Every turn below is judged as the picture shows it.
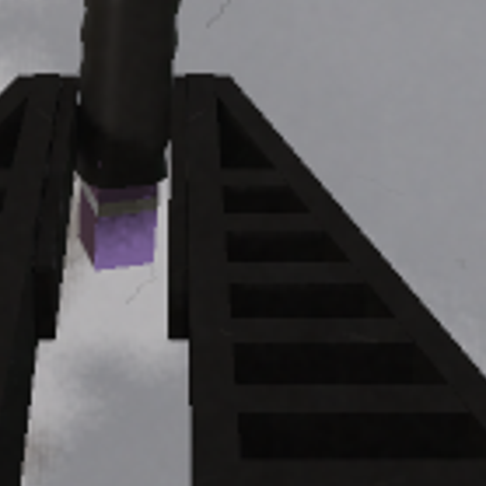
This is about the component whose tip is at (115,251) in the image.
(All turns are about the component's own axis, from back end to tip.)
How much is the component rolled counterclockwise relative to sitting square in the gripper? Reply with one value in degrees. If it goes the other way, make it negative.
+19

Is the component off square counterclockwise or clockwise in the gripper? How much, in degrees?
counterclockwise, 19 degrees
